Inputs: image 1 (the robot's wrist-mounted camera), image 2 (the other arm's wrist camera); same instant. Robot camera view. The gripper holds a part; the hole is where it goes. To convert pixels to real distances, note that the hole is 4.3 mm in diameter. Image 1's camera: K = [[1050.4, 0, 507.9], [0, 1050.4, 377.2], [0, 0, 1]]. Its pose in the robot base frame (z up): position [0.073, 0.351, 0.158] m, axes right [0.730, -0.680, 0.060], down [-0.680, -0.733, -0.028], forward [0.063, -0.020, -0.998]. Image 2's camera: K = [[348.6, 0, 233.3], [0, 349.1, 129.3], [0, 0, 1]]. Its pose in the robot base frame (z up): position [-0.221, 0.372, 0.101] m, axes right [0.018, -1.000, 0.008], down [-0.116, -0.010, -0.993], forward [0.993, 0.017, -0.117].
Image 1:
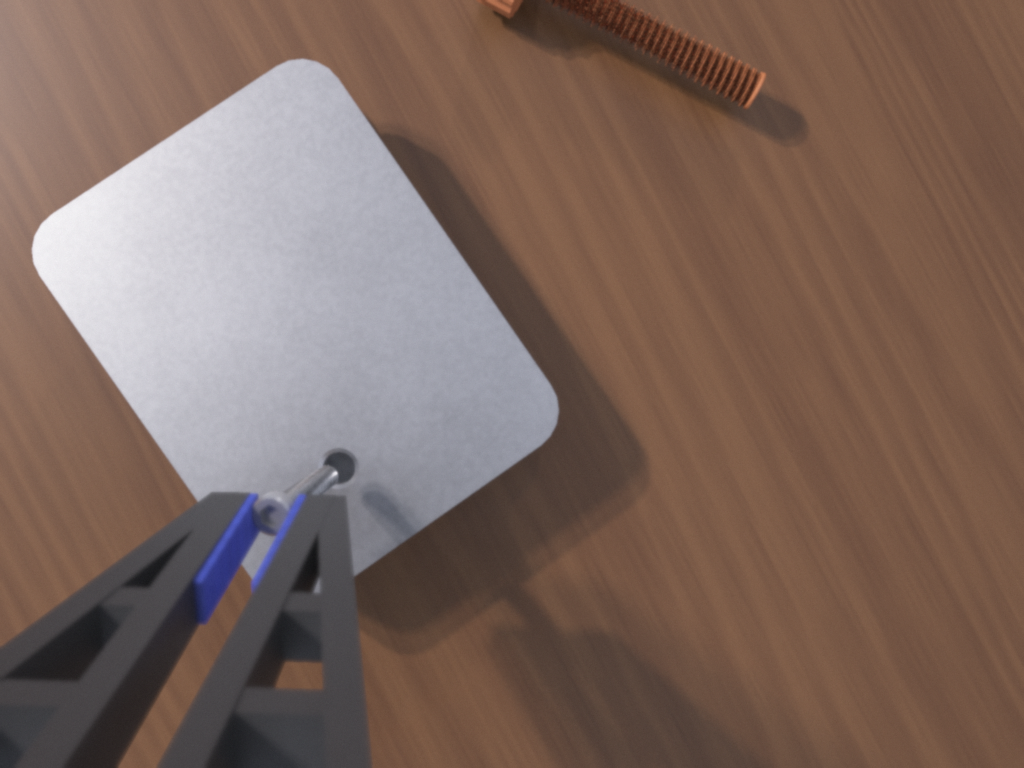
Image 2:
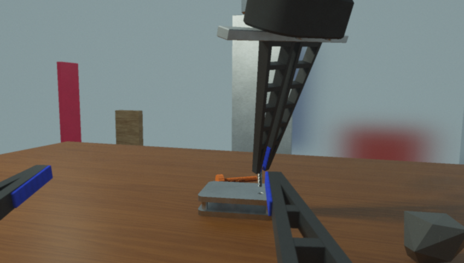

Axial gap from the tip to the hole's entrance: 6.0 mm
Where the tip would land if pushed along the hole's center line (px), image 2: (260, 193)
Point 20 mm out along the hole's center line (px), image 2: (260, 169)
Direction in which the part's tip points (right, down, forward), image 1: [0.16, -0.14, 0.98]
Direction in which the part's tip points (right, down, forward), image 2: [0.02, 0.92, 0.39]
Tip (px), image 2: (260, 186)
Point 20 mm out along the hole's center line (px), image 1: (320, 478)

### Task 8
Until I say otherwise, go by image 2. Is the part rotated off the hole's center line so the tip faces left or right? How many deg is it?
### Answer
1° right
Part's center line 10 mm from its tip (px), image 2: (260, 175)
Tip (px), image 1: (327, 476)
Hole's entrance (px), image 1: (338, 468)

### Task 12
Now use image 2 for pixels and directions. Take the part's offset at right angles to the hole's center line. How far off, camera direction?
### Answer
1.0 mm too close to the camera.

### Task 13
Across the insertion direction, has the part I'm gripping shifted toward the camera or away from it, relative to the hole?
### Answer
It has shifted toward the camera.
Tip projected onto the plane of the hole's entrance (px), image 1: (332, 473)
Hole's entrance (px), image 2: (260, 193)
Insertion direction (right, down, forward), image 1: [-0.06, 0.03, 1.00]
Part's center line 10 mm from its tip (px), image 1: (299, 496)

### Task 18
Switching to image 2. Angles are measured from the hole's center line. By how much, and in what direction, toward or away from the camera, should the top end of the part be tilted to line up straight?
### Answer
16° away from the camera

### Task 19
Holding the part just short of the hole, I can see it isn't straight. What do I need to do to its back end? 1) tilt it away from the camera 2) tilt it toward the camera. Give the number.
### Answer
1

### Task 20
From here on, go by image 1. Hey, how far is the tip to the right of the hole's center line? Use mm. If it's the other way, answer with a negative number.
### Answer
-0.8
